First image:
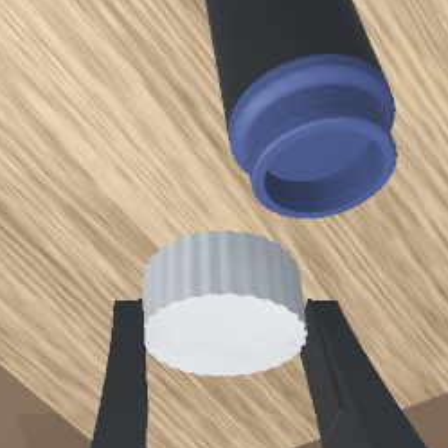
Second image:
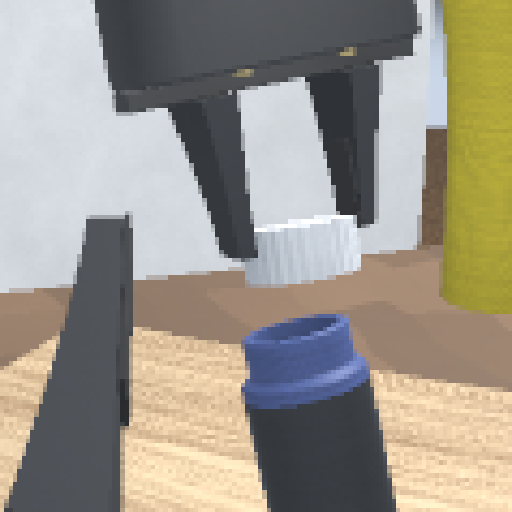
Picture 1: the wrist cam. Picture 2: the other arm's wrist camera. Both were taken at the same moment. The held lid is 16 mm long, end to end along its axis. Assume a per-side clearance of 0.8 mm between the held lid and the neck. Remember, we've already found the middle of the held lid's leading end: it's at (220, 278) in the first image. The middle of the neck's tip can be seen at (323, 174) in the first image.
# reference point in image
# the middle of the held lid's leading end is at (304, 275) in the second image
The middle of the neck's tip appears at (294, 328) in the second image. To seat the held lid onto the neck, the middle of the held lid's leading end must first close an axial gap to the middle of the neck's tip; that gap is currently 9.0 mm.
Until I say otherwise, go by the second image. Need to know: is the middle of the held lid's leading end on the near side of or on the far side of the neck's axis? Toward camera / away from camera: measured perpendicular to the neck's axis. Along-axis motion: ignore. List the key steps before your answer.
The second image: leading end at (304, 275), neck at (294, 328)
The first image: leading end at (220, 278), neck at (323, 174)
Let g be the gap along the axis, d the offset away from the second image's camera, and s the offset to the right in the second image
s ≈ 6.2 mm
In the second image it looks 14.8 mm out along the axis: 0.98 g + 0.2 d = 14.8
In the first image it looks -27.7 mm across the axis (right is positive): -0.78 d - 0.63 s = -27.7
Solving: g = 8.9 mm, d = 30.5 mm
Final answer: Far side
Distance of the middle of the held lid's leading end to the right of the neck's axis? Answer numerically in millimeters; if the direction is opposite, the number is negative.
6.2
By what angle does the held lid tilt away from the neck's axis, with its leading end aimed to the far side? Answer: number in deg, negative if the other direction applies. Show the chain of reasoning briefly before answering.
If it were straight, the held lid would be seen about 82° from end-on
It's seen about 84° from end-on
Its tail end leans 84 - 82 = 2° to the far side, so its leading end points to the near side
Final answer: -2
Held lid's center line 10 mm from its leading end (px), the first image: (221, 315)
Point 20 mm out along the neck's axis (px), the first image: (344, 249)
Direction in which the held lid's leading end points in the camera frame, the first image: [0.08, -0.80, 0.60]
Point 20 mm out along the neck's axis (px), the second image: (278, 257)
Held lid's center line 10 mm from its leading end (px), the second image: (299, 243)
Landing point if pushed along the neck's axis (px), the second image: (311, 304)
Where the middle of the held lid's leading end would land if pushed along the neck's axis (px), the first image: (216, 247)
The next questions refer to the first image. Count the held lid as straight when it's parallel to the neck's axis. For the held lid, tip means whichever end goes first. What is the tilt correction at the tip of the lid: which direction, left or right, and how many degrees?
Left, 4°
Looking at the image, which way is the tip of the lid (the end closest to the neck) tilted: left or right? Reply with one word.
right
